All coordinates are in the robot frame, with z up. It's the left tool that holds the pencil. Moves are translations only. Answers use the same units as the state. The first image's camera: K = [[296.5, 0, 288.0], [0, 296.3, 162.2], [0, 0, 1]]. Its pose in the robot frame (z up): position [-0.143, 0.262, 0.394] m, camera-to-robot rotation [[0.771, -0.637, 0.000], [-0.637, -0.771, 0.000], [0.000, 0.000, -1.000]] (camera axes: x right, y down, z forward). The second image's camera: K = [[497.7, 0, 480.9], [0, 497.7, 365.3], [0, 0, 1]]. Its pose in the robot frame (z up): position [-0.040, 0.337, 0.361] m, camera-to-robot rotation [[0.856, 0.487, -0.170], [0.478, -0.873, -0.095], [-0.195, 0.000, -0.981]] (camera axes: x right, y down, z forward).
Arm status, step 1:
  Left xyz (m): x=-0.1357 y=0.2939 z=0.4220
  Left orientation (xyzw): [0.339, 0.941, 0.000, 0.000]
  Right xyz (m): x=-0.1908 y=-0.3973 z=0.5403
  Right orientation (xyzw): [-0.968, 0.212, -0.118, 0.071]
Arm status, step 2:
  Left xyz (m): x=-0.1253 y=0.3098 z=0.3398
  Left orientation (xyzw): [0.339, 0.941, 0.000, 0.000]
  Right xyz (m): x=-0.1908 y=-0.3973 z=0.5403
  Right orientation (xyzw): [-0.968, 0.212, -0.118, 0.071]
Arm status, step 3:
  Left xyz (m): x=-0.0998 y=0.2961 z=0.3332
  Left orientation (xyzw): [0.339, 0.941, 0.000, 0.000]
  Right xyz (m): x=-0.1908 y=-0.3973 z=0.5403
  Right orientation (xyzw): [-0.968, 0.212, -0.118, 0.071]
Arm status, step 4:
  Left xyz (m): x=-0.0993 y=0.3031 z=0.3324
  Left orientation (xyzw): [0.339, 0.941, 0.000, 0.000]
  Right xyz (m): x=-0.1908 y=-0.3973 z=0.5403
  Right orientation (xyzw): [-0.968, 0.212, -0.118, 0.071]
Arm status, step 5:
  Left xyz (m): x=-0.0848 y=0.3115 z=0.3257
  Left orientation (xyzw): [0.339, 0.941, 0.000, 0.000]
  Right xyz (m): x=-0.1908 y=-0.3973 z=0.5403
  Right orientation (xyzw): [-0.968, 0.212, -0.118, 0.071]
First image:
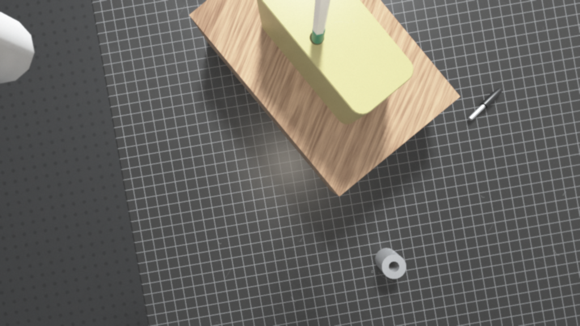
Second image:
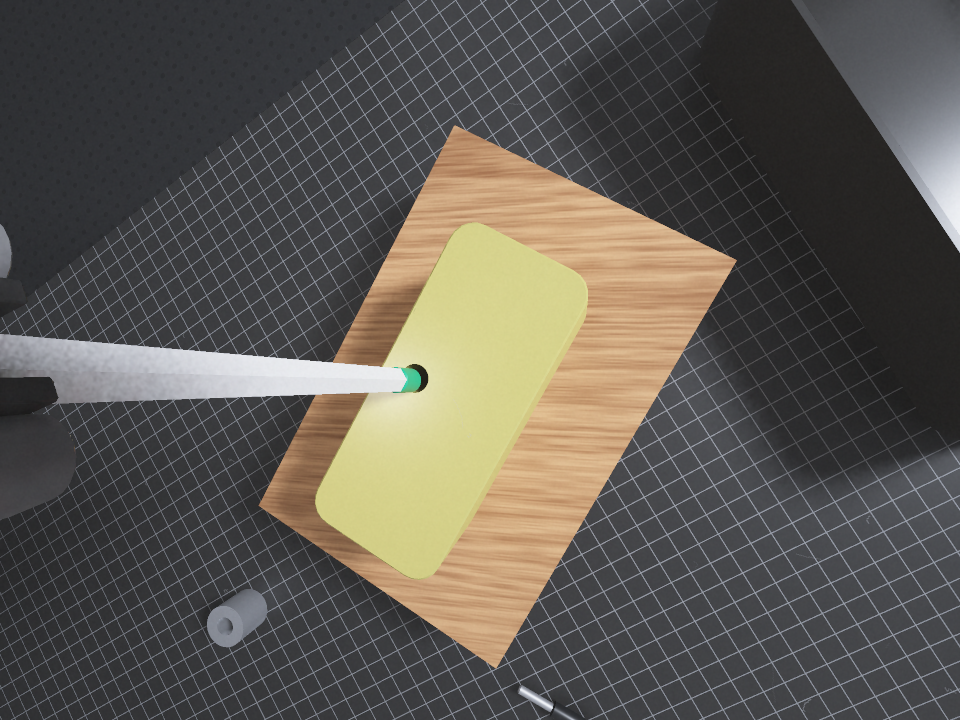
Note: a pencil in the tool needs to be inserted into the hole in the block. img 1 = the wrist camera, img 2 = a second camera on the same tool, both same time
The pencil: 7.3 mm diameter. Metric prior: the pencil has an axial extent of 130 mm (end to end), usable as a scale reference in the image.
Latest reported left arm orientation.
[0.339, 0.941, 0.000, 0.000]
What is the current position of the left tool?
x=-0.0848 y=0.3115 z=0.3257
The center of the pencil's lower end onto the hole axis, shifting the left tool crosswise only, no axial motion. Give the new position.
x=-0.0844 y=0.3124 z=0.3257
